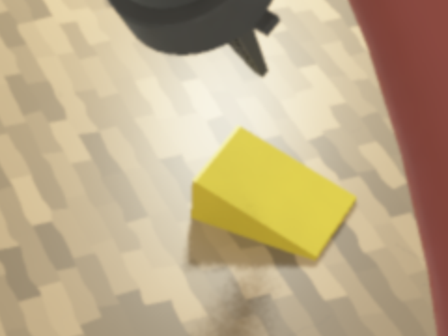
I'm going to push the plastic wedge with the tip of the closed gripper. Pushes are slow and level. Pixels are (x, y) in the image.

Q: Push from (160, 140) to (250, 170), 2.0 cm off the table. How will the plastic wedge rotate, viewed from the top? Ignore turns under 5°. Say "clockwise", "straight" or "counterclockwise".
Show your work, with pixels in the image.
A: In the image, it goes mostly right.
The center of mass is at (258, 191). Projected to the push's height, it's at (259, 173).
The push's line passes through the center of mass.
Pushing right, through the center of mass, slides it with almost no turn.
Answer: straight
